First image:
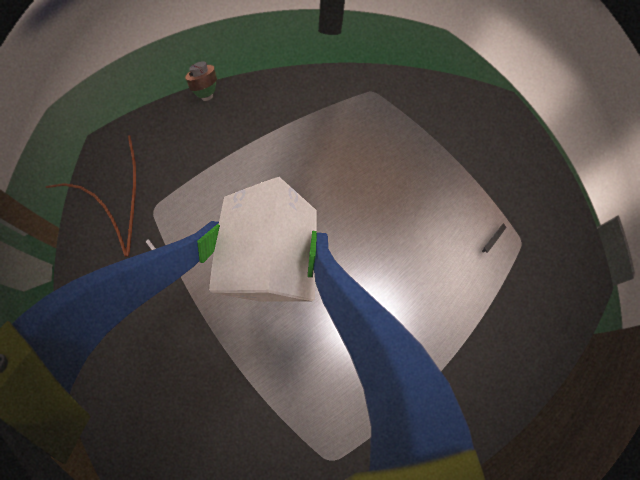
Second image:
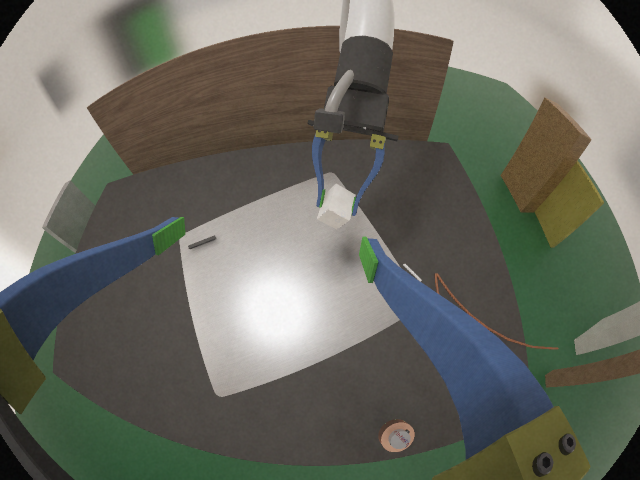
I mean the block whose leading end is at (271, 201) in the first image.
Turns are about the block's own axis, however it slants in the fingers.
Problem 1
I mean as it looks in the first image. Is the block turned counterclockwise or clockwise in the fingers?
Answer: counterclockwise
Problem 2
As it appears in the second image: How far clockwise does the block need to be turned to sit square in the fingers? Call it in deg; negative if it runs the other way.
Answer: -31
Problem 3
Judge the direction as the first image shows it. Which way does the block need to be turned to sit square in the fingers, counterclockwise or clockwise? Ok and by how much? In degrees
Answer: clockwise, 31 degrees
